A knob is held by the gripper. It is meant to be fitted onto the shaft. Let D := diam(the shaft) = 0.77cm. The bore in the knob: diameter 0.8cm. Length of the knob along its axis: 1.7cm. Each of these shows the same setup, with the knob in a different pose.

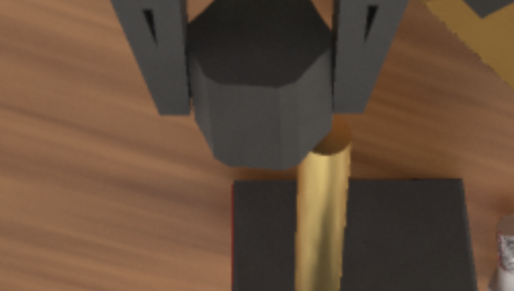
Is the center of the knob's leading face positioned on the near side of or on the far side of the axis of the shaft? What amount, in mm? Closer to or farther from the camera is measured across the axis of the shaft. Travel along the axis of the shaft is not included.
Near side, 0.7 mm
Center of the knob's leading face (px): [263, 119]
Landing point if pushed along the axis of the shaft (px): [263, 136]

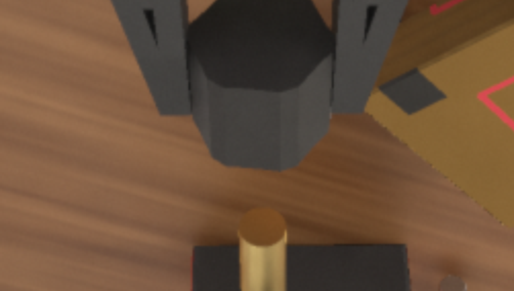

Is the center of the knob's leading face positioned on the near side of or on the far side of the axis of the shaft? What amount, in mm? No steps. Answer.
0.0 mm
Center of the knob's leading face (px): [261, 119]
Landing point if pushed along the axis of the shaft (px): [262, 227]
